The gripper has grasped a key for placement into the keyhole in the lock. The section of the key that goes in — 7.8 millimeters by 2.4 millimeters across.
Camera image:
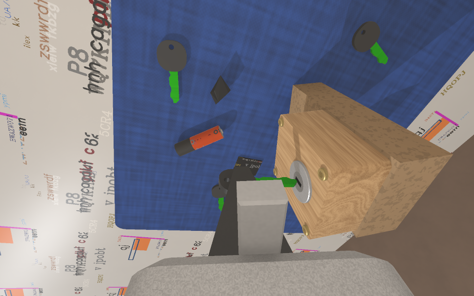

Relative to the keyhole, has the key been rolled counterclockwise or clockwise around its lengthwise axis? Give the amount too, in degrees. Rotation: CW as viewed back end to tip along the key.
Can't tell exactly from this view: probably between 18 deg clockwise and 21 deg counterclockwise. I'd look again from closer, or from another side.
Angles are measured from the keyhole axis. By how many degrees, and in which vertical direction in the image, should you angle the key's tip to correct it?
8° up
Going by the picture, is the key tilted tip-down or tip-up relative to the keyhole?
tip-down
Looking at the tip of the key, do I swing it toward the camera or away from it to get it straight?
Toward
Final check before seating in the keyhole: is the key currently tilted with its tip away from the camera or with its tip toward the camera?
It is tilted with its tip 8° away from the camera.
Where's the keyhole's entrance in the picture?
(298, 181)
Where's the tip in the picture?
(295, 181)
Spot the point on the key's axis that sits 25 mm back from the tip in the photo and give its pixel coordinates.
(260, 181)
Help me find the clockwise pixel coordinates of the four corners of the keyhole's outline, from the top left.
(295, 175), (301, 184), (300, 188), (295, 179)
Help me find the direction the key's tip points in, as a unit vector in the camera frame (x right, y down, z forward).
[0.97, 0.03, 0.23]
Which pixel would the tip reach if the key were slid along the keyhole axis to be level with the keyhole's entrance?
(298, 181)
